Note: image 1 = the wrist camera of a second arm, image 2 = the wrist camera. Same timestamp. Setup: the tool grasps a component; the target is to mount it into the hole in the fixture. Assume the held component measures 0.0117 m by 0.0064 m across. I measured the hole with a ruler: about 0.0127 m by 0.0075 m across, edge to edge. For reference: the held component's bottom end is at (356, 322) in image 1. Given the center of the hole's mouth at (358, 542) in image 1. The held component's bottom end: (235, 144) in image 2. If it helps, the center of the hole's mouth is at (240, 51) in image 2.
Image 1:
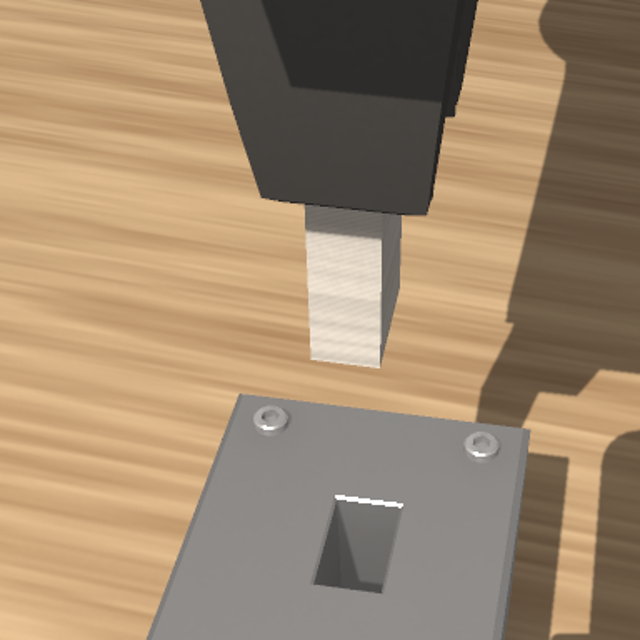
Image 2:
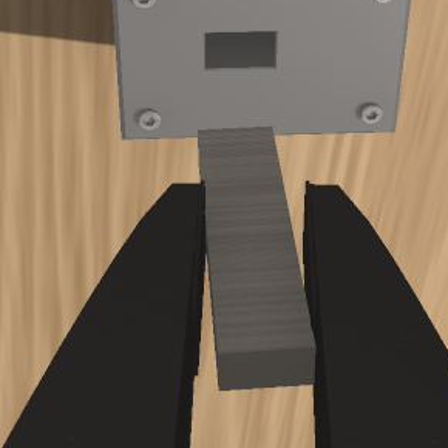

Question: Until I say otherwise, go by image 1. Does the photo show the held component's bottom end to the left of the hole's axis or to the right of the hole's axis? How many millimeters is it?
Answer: 0.4 mm right
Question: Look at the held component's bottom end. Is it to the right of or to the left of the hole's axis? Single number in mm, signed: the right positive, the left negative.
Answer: 0.4
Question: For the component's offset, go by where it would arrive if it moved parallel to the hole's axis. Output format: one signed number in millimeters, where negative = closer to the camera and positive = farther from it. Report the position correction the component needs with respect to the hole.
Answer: -2.7
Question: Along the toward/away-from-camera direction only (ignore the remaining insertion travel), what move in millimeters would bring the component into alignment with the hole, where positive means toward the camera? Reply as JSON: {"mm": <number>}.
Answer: {"mm": 2.7}
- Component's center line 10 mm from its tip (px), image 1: (356, 235)
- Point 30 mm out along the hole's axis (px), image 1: (352, 331)
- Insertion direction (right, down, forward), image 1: [-0.02, 0.65, 0.76]
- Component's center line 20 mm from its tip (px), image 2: (246, 224)
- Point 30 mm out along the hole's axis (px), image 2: (252, 148)
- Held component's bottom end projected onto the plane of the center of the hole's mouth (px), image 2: (225, 52)
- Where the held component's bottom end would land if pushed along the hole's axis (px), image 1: (361, 524)
